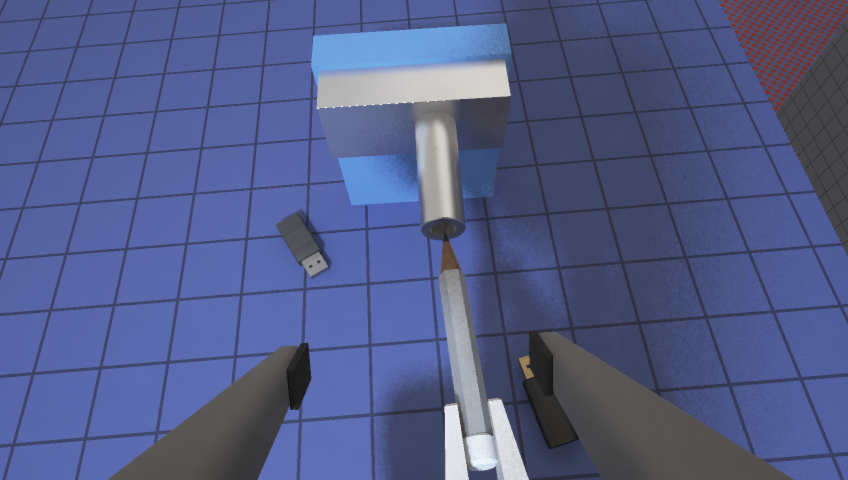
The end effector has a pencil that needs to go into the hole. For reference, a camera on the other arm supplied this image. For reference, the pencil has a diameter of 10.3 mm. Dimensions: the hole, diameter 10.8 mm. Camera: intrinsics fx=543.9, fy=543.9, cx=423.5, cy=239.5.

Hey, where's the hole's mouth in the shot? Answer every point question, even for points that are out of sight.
(443, 229)
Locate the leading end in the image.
(444, 233)
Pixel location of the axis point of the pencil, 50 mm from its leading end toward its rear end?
(462, 343)
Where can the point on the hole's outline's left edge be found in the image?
(430, 230)
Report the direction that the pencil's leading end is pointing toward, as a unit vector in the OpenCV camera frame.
[-0.10, -0.79, 0.60]
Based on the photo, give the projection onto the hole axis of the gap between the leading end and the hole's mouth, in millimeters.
1 mm
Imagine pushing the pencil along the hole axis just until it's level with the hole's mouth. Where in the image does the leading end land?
(444, 230)
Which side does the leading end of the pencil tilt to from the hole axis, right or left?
Left
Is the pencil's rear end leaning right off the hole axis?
Yes
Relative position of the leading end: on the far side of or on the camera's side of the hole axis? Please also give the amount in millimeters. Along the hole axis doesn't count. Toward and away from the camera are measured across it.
Far side, 1 mm
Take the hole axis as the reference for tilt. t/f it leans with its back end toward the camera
true
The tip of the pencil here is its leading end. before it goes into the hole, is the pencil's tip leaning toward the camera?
no
